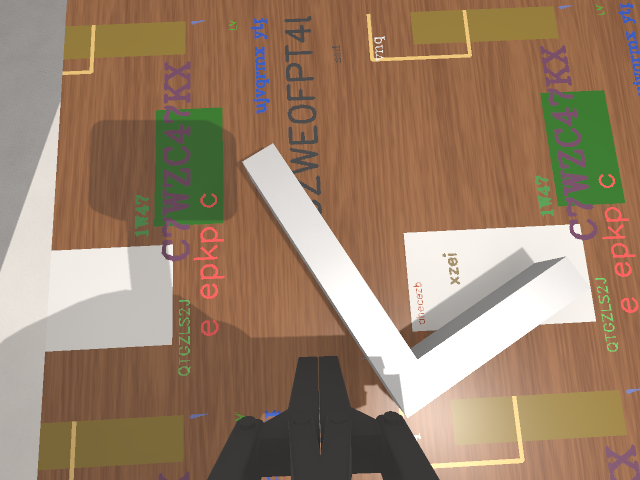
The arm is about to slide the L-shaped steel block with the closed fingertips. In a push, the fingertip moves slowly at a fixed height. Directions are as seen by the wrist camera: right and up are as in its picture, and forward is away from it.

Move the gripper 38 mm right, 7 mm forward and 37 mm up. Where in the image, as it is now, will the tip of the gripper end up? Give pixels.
[410, 275]

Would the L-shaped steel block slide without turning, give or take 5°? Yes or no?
Yes

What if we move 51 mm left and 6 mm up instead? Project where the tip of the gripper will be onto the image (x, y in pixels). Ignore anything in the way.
[188, 356]

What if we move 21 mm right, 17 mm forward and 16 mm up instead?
[365, 321]

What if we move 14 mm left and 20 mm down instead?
[283, 421]

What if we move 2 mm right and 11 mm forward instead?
[323, 362]

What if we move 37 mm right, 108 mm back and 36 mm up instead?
[609, 368]
